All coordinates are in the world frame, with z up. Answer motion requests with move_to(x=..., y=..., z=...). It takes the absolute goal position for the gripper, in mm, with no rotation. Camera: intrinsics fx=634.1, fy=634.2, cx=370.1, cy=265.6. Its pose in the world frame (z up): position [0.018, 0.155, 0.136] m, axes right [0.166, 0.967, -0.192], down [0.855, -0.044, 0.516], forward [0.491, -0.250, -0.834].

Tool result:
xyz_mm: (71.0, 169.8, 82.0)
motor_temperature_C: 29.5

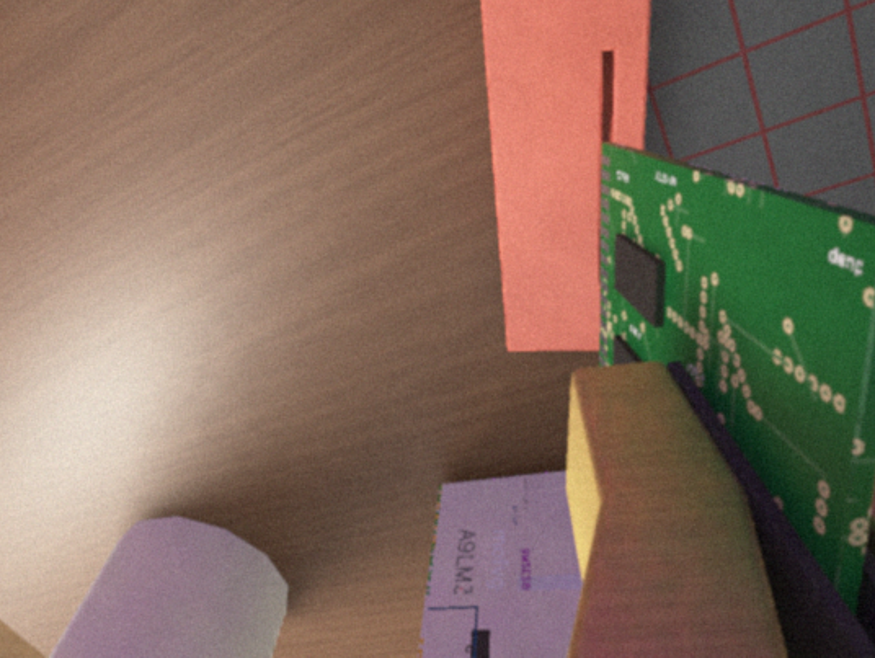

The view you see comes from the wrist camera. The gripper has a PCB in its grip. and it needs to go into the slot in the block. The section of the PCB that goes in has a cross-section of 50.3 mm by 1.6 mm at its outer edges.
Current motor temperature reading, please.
29.5 C
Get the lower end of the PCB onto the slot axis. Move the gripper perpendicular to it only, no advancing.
move_to(x=69.4, y=175.2, z=82.0)
